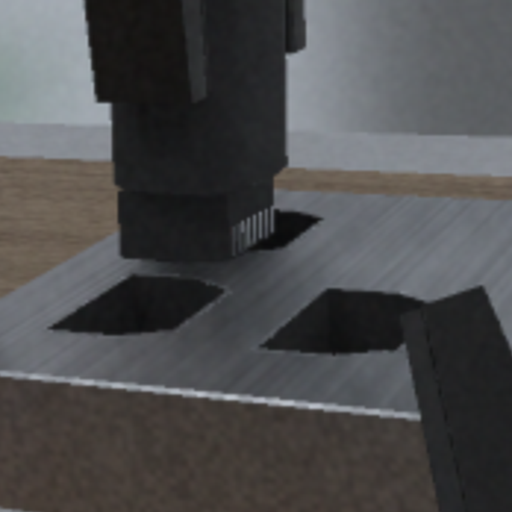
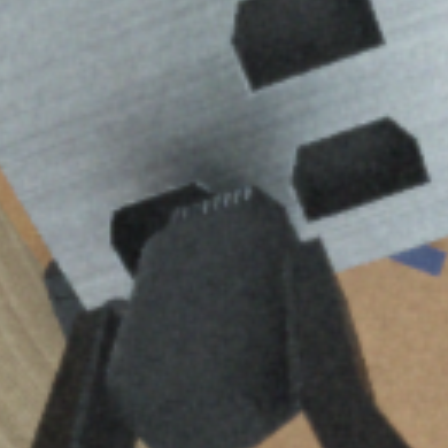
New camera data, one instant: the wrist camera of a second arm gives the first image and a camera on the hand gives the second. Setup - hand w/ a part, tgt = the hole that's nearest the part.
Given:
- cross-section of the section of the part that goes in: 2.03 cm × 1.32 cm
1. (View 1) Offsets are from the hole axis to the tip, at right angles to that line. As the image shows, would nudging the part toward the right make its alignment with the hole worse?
No
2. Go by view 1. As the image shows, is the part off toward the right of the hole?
No
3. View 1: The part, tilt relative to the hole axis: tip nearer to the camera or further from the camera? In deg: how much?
Nearer, 2 degrees
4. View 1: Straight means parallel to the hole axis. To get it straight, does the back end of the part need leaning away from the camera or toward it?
Toward the camera
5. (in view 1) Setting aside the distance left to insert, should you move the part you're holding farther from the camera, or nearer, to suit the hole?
Farther
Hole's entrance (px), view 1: [254, 230]
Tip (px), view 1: [203, 243]
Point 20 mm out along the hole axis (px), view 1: [245, 78]
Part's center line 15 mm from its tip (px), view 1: [200, 125]
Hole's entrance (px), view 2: [170, 230]
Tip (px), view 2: [228, 230]
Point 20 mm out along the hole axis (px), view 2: [157, 307]
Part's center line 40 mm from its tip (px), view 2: [202, 410]
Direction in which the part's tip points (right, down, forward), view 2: [0.06, -0.46, 0.89]
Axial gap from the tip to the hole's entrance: 0.6 mm
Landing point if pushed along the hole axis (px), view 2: [228, 228]
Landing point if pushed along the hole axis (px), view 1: [204, 248]
